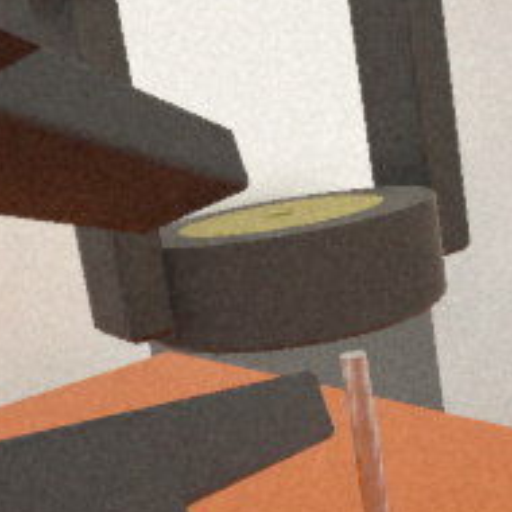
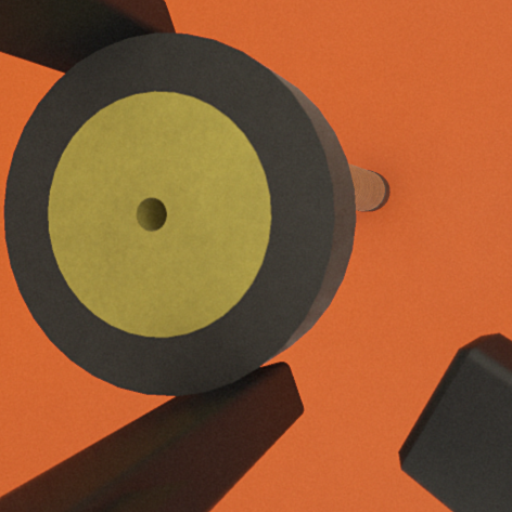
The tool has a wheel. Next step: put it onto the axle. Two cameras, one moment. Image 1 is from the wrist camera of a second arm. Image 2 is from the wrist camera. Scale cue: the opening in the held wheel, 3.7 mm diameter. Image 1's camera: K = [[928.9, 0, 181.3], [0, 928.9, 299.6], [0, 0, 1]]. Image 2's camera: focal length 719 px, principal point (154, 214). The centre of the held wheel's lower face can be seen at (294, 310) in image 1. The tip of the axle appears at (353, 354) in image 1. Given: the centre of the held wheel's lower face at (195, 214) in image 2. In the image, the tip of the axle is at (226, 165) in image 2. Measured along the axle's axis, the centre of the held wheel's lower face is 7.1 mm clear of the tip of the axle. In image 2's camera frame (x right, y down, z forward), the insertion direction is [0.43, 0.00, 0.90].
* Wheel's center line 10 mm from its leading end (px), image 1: (283, 237)
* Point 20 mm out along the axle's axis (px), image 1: (331, 207)
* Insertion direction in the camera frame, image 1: [0.17, 0.97, 0.19]
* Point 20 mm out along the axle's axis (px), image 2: (165, 154)
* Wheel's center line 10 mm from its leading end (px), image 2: (163, 214)
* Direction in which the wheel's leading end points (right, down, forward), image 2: [0.43, 0.00, 0.90]
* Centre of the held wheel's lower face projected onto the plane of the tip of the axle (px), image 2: (215, 214)
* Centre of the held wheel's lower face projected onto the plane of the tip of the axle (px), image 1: (302, 361)
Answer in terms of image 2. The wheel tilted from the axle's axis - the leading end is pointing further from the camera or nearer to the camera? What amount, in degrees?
0 degrees
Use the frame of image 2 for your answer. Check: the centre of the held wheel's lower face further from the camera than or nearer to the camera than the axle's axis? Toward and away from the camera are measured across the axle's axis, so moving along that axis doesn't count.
Further
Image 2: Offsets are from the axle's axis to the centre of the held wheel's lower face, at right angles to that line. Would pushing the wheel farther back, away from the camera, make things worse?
Yes
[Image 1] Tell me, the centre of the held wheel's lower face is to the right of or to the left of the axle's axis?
Left
